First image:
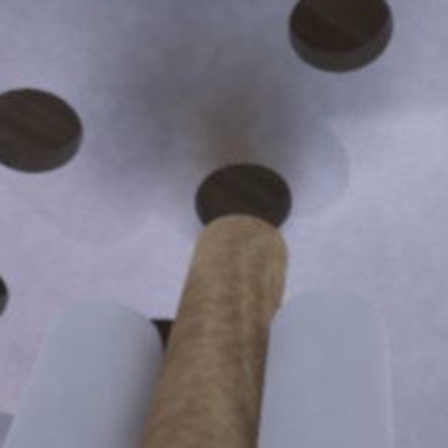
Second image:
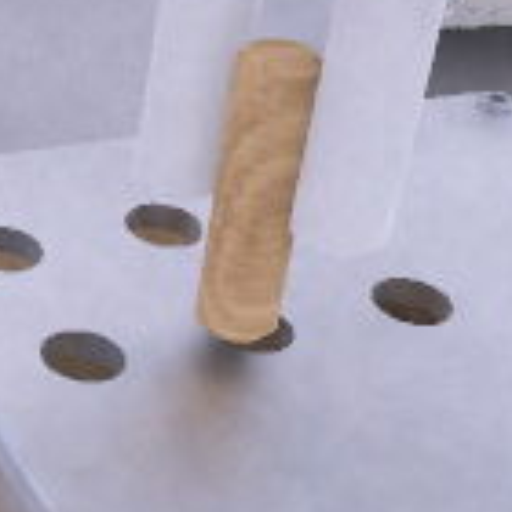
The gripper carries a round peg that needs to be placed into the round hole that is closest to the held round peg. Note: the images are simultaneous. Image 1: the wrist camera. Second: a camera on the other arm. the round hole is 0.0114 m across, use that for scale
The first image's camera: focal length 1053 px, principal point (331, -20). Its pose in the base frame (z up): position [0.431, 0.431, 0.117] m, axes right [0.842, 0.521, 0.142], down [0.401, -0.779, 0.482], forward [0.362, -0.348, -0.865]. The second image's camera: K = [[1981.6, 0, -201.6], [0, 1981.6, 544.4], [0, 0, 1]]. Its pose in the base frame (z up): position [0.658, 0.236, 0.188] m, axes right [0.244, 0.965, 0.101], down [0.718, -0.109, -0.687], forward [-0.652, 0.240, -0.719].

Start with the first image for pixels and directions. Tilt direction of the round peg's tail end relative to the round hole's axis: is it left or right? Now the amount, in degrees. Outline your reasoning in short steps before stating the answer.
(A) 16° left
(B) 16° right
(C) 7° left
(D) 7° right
Tip at (243, 246)
20 mm back along its center line: (216, 372)
If it were straight, that would be at (243, 383)
The difference has a component of 26.7 px left
At about 10.1 px/mm, that's 26.7 / 10.1 = 2.6 mm
Its tail end leans asin(2.6 / 20) = 7° that way, so its tip points right
Final answer: C

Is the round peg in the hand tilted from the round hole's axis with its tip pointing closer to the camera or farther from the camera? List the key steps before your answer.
Tip at (243, 246)
20 mm back along its center line: (216, 372)
If it were straight, that would be at (243, 383)
The difference has a component of 9.6 px closer to the camera
At about 7.22 px/mm, that's 9.6 / 7.22 = 1.3 mm
Its tail end leans asin(1.3 / 20) = 4° that way, so its tip points farther from the camera
Final answer: farther

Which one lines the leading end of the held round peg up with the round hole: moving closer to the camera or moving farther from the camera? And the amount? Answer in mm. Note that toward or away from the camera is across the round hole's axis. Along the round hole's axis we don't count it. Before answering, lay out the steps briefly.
The first image: tip at (243, 246), round hole at (243, 202)
The second image: tip at (234, 327), round hole at (252, 327)
Let g be the gap along the axis, d the offset away from the first image's camera, and s the offset to the right in the first image
s ≈ 0.0 mm
In the first image it looks 5.0 mm out along the axis: 0.63 g + 0.78 d = 5.0
In the second image it looks -0.5 mm out along the axis: 0.83 g - 0.49 d - 0.26 s = -0.5
Solving: g = 2.2 mm, d = 4.7 mm
Final answer: 4.7 mm closer
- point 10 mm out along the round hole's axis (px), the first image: (243, 262)
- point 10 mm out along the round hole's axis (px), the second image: (269, 266)
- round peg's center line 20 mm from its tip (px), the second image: (258, 188)
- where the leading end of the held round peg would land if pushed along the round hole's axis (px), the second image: (231, 340)
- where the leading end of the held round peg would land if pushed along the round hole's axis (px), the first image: (243, 234)
